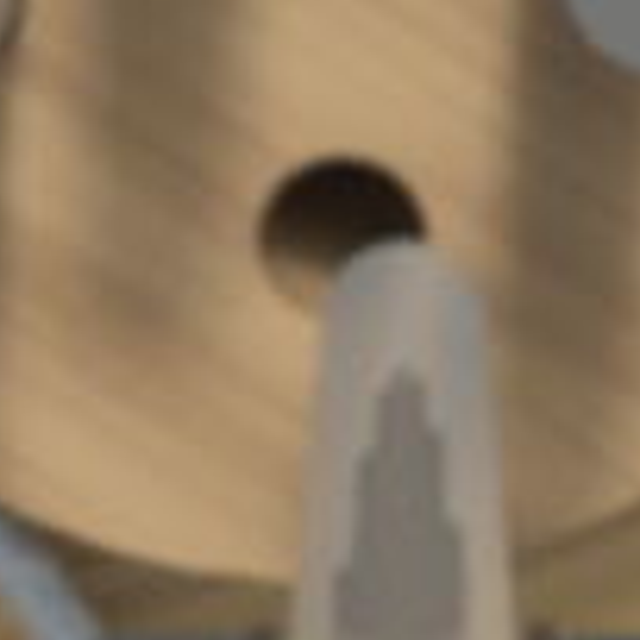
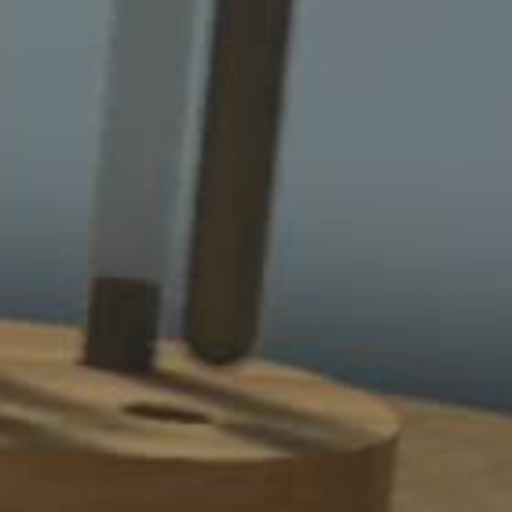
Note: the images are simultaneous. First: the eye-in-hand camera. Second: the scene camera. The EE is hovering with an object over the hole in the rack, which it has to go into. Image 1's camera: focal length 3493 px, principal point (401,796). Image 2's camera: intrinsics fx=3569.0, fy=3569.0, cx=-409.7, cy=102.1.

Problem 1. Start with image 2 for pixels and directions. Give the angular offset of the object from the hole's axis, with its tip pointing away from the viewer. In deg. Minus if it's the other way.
0
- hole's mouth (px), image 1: (342,242)
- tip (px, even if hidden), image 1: (404,307)
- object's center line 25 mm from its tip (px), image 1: (403,407)
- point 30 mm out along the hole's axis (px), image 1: (334,354)
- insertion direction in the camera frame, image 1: [0.00, -0.37, 0.93]
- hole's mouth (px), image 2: (168,413)
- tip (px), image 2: (215,372)
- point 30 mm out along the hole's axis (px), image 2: (194,168)
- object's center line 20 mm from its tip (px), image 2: (232,209)
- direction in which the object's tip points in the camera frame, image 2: [-0.08, 0.99, 0.11]
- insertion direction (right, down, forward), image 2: [-0.09, 0.99, 0.11]
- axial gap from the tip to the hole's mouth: 5.5 mm
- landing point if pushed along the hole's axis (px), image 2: (210,416)
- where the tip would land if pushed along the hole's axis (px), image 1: (403,287)
